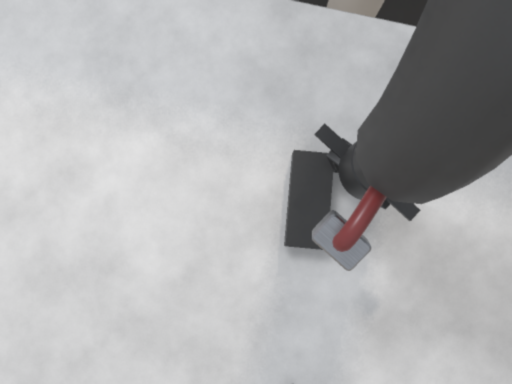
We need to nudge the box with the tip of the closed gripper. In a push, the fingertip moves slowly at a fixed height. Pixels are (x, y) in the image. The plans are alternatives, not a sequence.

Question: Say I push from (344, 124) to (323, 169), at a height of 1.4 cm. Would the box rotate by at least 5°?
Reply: No

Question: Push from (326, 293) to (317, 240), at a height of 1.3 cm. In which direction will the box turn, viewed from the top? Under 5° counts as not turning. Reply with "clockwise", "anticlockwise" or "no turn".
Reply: no turn

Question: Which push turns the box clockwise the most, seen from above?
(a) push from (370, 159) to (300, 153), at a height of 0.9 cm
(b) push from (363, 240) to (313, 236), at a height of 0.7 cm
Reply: (b)

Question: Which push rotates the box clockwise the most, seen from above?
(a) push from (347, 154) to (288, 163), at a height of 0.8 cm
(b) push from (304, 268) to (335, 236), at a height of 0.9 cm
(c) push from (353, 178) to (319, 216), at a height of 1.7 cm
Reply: (c)
